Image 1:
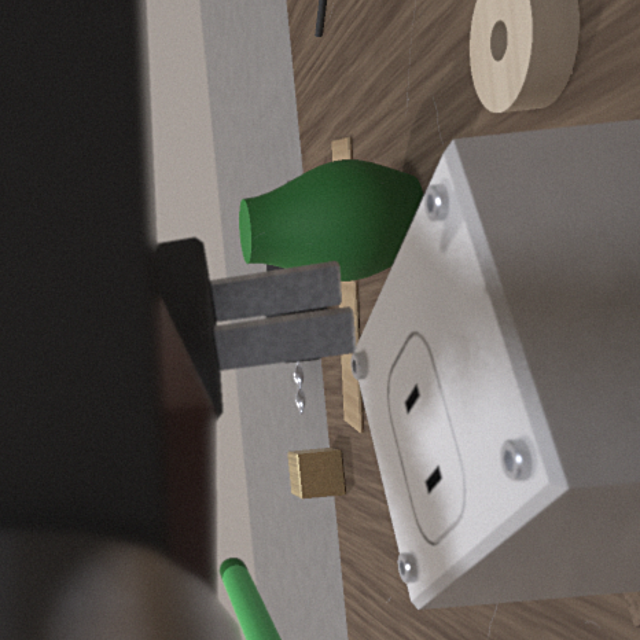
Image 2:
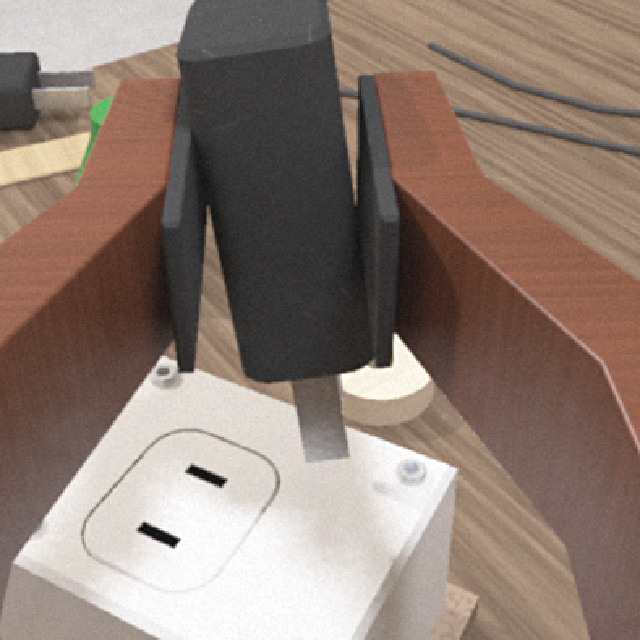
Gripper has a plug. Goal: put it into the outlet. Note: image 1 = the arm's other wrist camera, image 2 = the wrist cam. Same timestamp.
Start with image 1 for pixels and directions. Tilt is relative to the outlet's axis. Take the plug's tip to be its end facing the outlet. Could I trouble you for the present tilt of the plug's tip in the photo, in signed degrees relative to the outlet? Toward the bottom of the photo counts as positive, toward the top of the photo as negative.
-2°

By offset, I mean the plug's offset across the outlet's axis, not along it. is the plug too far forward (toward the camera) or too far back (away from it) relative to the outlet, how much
too far forward, 9.7 mm

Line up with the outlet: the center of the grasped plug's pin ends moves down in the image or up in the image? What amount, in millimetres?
Down, 19.6 mm

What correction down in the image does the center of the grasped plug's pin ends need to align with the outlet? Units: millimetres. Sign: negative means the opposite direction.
19.6

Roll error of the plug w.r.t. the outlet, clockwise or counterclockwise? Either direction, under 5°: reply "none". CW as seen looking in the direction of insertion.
Counterclockwise

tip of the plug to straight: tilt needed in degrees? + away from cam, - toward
+10°

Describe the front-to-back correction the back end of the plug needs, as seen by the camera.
Leaning toward the camera
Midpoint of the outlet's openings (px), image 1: (422, 438)
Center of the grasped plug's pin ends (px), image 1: (347, 305)
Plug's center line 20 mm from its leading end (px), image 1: (199, 326)
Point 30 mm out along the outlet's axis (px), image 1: (214, 457)
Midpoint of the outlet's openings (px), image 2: (183, 504)
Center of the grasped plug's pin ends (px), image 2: (326, 430)
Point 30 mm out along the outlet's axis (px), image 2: (166, 353)
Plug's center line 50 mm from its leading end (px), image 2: (271, 115)
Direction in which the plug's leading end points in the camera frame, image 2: [0.15, 0.89, 0.44]
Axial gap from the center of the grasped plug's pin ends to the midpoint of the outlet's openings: 11.4 mm
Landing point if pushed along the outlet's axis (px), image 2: (326, 483)
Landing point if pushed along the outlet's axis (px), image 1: (432, 296)
